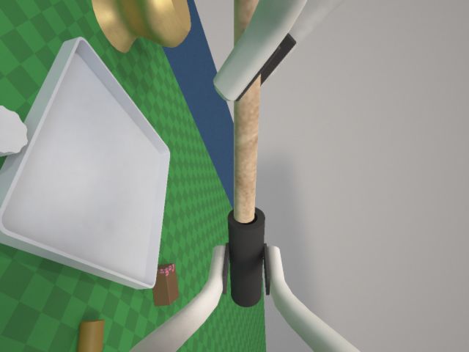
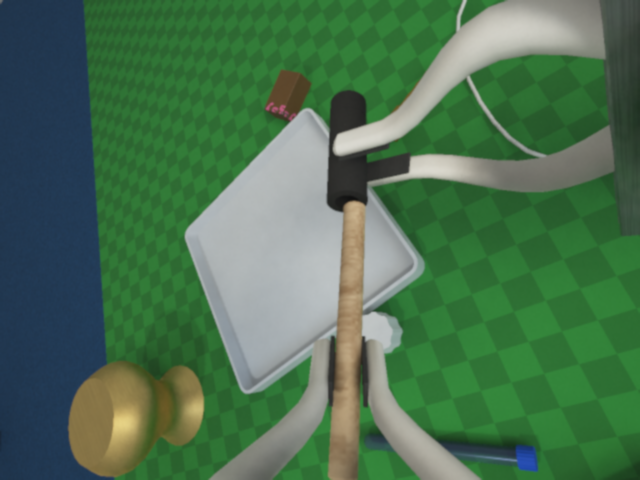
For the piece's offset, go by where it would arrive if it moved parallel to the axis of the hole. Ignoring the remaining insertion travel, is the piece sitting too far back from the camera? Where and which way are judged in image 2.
No.
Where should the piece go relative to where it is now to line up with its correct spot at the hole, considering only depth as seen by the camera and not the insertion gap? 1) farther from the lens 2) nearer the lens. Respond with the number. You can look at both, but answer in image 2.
1
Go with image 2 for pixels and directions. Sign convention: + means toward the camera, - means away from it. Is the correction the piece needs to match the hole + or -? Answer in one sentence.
The correction is -.
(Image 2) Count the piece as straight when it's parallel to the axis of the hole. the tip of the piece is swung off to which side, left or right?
right
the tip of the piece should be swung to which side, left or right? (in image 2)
left
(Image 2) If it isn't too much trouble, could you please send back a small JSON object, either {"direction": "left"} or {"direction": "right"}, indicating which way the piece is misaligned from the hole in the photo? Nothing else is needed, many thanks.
{"direction": "right"}
